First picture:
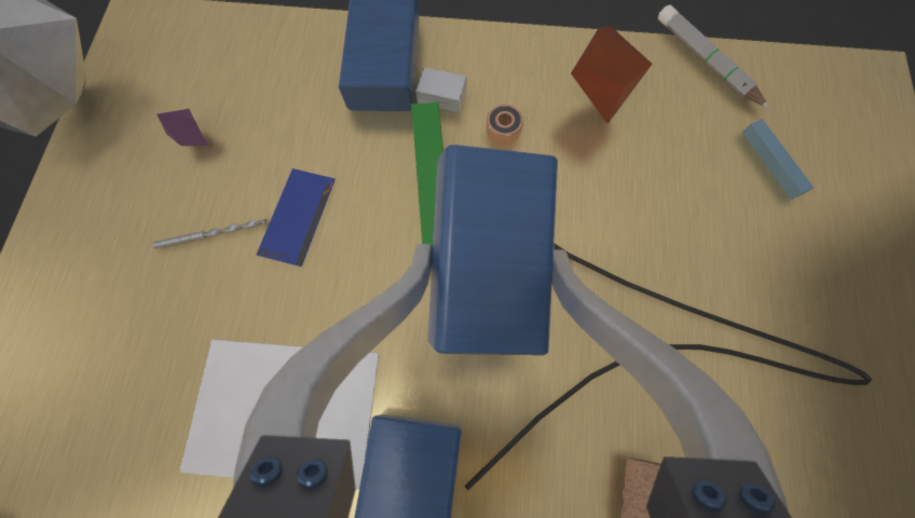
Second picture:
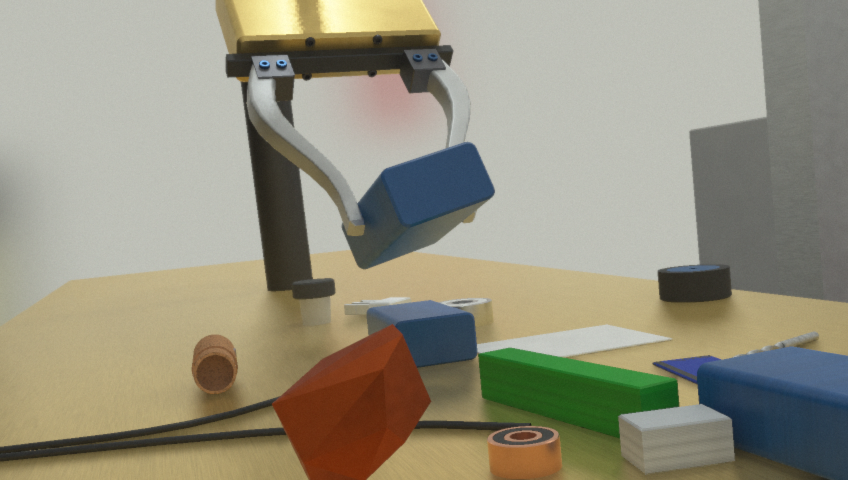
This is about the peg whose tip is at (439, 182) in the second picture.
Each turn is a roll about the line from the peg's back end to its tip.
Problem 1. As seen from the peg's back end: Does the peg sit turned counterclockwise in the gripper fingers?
no

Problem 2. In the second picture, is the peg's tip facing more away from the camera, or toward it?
toward

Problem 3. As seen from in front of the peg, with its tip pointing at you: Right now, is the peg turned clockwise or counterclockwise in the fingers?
counterclockwise
